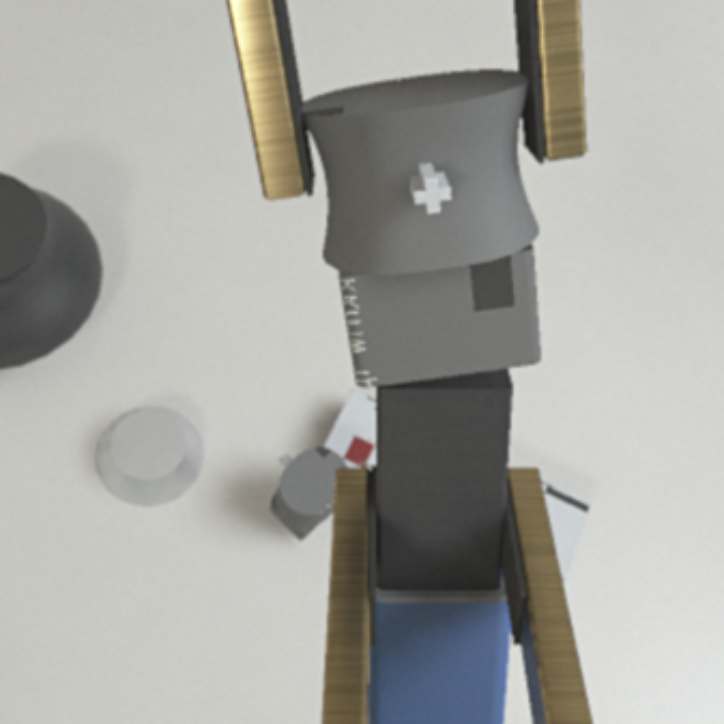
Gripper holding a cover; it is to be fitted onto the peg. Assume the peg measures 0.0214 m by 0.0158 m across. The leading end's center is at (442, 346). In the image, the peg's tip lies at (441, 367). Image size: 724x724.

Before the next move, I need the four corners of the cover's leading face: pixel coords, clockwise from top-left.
(354, 330), (517, 307), (544, 364), (355, 390)

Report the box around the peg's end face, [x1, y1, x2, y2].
[375, 346, 514, 389]

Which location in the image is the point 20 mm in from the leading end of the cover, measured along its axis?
(428, 227)

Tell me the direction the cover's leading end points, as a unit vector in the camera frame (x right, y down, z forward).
[0.13, 0.91, 0.40]

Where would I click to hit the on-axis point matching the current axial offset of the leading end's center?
(442, 346)

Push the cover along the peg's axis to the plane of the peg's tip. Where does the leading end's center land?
(441, 366)

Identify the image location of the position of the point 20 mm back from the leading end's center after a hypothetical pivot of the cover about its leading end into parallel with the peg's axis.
(446, 226)

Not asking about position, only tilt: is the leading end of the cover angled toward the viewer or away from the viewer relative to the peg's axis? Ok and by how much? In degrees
0.7° away

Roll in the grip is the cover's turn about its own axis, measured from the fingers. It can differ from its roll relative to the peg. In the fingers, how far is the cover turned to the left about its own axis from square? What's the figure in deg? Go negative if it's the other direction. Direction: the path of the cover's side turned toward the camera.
0.0

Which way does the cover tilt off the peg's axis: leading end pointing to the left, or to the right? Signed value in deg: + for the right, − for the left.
7.6
